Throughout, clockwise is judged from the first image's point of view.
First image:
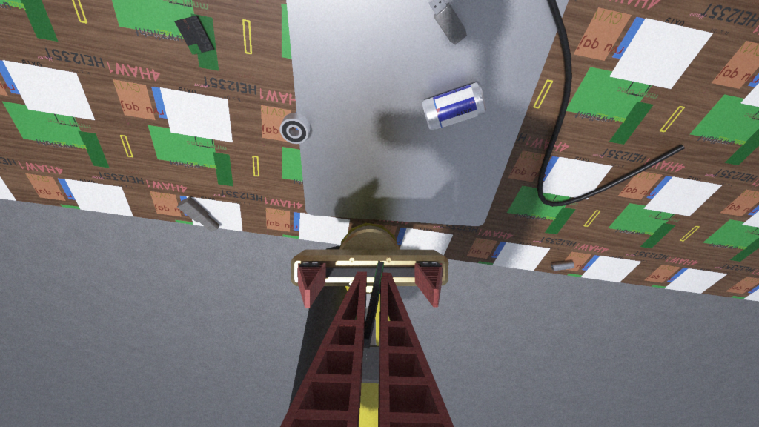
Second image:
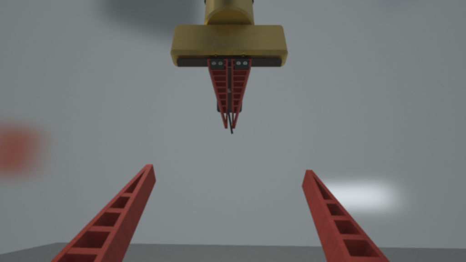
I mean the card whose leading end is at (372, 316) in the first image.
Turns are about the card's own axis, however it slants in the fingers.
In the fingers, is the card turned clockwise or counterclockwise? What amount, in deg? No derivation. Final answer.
9° clockwise
